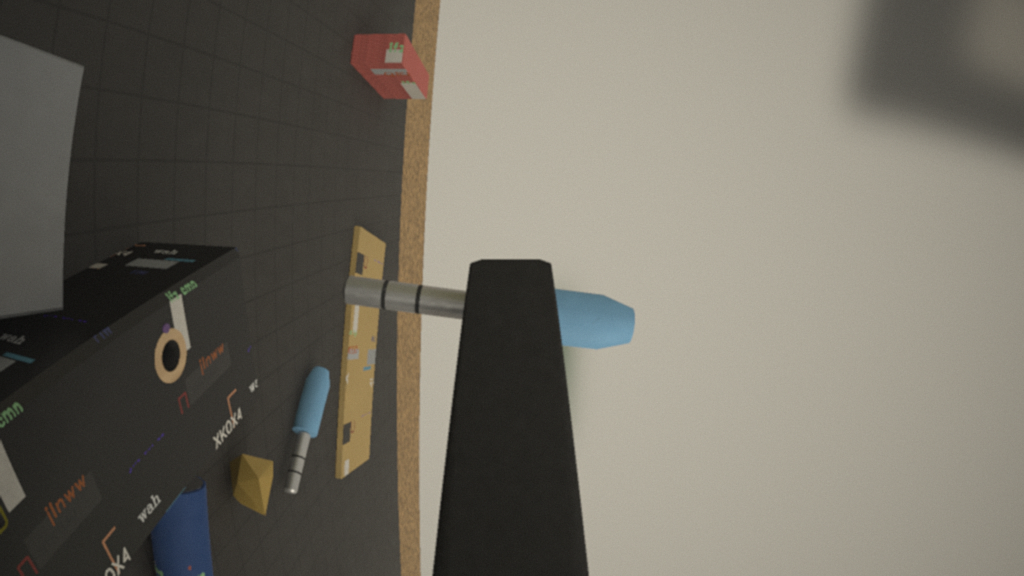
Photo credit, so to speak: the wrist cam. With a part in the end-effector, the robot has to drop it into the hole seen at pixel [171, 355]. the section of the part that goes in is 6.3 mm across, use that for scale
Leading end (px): (345, 289)
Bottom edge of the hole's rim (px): (170, 372)
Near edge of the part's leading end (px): (342, 288)
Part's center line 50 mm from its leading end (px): (570, 318)
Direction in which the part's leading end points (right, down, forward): [-0.99, -0.13, -0.02]
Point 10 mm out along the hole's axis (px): (209, 362)
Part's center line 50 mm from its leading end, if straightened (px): (573, 306)
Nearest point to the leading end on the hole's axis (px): (301, 375)
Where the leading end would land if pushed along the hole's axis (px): (228, 279)
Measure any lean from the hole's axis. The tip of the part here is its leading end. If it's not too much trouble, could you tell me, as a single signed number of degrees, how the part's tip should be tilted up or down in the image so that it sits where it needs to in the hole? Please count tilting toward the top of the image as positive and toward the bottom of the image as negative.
-2.7°
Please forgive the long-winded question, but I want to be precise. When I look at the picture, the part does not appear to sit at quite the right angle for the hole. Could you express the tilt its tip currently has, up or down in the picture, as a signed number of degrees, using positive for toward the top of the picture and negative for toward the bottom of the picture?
+2.7°
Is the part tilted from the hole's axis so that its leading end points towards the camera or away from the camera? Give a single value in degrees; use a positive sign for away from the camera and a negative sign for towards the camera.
-3.8
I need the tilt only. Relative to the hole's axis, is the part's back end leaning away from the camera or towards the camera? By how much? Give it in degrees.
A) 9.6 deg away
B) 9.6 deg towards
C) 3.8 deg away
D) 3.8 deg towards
C
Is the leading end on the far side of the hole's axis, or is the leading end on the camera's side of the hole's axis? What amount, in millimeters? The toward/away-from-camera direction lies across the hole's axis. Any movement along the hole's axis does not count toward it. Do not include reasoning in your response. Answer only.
Far side, 20.4 mm
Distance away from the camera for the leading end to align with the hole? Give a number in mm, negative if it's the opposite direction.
-20.4
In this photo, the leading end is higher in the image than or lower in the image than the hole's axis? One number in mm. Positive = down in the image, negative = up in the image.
-18.1
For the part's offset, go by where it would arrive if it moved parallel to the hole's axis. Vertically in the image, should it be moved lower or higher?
Lower
